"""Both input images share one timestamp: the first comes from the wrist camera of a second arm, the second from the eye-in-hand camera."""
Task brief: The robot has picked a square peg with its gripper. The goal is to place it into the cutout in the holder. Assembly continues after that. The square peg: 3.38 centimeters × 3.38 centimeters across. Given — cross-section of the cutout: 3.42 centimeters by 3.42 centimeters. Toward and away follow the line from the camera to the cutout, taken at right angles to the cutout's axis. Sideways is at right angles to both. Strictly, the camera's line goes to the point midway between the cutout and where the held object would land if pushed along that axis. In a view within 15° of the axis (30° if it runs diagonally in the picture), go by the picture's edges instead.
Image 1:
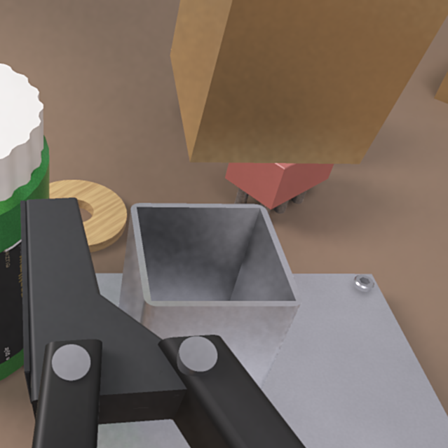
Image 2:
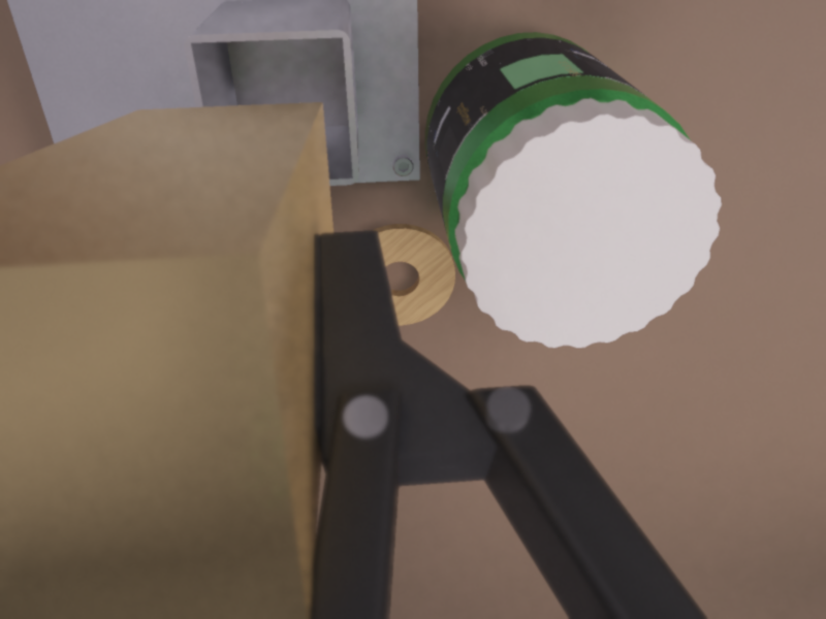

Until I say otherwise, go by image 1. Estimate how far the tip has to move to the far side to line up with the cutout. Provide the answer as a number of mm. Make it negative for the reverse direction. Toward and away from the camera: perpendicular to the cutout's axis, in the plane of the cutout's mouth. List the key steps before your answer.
Image 1: tip at [258, 105], cutout at [210, 250]
Image 2: tip at [243, 195], cutout at [277, 115]
Let g be the gap along the axis, d the offset away from image 1's camera, and s the offset to the right in image 1
s ≈ 1.9 mm
In image 1 it looks 32.1 mm out along the axis: 0.75 g + 0.66 d - 0.01 s = 32.1
In image 2 it looks 16.7 mm out along the axis: 0.31 g + 0.95 d + 0.04 s = 16.7
Solving: g = 38.5 mm, d = 4.9 mm
Answer: -4.9
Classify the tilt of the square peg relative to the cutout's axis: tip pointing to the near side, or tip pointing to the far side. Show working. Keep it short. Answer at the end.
If it were straight, the square peg would be seen about 62° from end-on
It's seen about 53° from end-on
Its back end leans 62 - 53 = 9° to the near side, so its tip points to the far side
Answer: Far side
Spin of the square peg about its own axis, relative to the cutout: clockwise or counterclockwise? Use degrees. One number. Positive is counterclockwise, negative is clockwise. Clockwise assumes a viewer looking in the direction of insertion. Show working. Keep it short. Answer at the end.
Across its tip, its midline runs from [179, 104] to [336, 107]
Matched to the cutout, that would run from [179, 104] to [336, 107]
So it's rolled about 0°
Answer: 0
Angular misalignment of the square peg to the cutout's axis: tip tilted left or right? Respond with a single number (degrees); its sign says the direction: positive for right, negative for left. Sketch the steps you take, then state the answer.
Tip at [258, 105]
20 mm back along its center line: [289, 19]
If it were straight, that would be at [284, 10]
The difference has a component of 6.3 px right
At about 5.52 px/mm, that's 6.3 / 5.52 = 1.1 mm
Its back end leans asin(1.1 / 20) = 3° that way, so its tip points left
Answer: -3
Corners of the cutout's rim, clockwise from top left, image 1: [136, 206], [260, 208], [296, 300], [151, 300]
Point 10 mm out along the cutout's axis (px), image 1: [218, 220]
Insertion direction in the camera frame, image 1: [-0.05, 0.71, 0.71]
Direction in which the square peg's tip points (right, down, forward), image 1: [-0.05, 0.57, 0.82]
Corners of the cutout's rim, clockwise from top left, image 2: [190, 42], [342, 37], [353, 178], [218, 184]
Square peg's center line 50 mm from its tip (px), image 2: [181, 290]
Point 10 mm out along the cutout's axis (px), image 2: [273, 128]
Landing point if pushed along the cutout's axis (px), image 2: [264, 131]
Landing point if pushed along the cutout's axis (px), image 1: [220, 240]
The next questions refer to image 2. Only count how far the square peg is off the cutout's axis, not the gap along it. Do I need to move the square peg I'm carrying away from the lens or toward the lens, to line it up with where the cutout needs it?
I need to move it toward the lens.
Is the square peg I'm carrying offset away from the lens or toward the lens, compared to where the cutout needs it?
It's offset away from the lens.
